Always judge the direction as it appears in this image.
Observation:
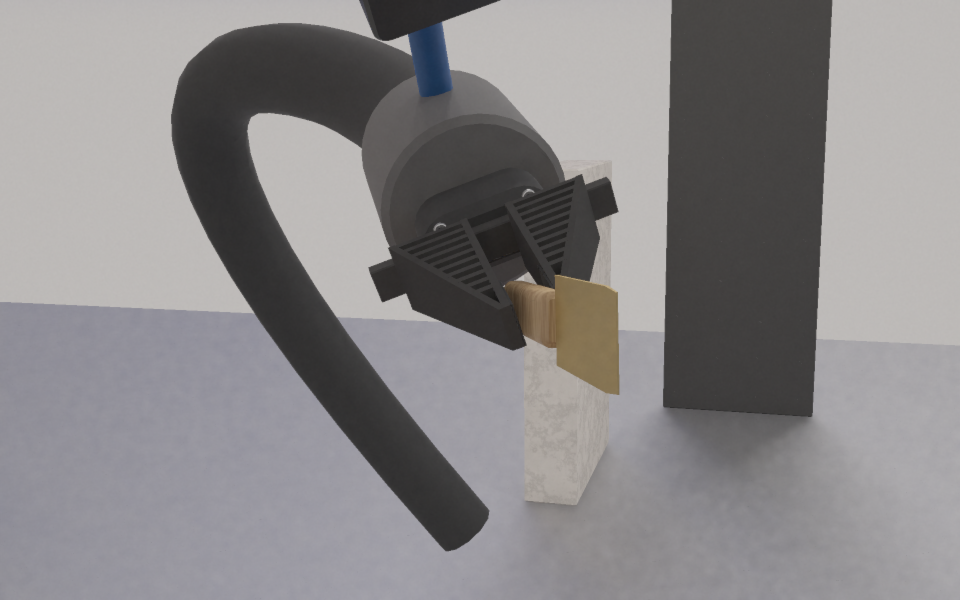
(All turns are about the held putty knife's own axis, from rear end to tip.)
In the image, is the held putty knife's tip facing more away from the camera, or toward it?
toward

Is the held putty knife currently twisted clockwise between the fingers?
yes

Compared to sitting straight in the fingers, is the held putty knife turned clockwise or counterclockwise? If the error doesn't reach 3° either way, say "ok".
clockwise
